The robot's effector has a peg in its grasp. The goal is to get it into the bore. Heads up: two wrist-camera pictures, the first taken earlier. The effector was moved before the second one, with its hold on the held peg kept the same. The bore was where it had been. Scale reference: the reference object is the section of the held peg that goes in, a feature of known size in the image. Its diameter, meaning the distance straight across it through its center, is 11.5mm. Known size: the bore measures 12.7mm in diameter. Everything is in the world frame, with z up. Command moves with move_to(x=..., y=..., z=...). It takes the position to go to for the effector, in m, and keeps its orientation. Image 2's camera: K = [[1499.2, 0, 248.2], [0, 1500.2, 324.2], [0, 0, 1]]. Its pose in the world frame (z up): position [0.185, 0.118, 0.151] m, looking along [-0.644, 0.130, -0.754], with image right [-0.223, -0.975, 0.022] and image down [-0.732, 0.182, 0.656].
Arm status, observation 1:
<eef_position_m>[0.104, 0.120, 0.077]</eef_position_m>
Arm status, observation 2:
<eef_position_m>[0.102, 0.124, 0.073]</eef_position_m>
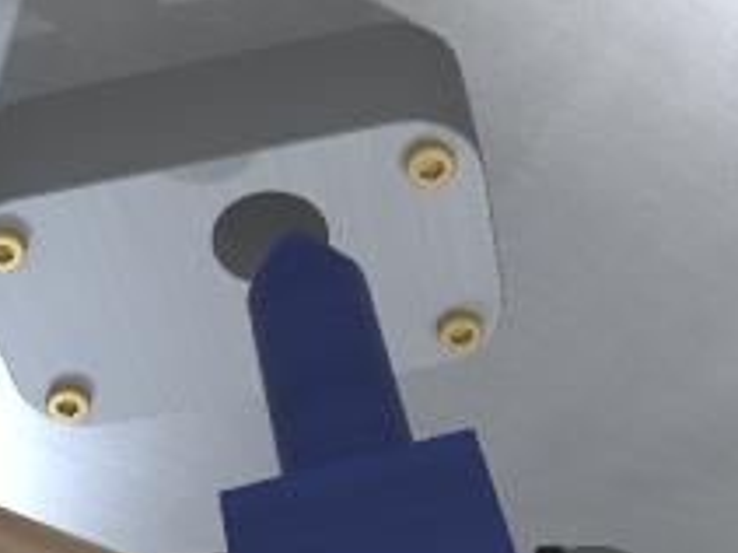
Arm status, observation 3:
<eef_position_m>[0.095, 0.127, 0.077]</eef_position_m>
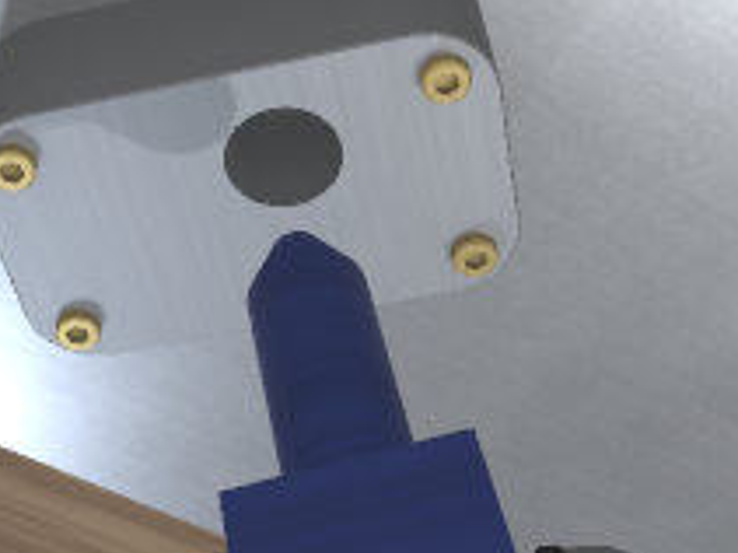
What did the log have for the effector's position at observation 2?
[0.102, 0.124, 0.073]

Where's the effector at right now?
[0.095, 0.127, 0.077]

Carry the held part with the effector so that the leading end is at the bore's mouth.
move_to(x=0.095, y=0.128, z=0.061)
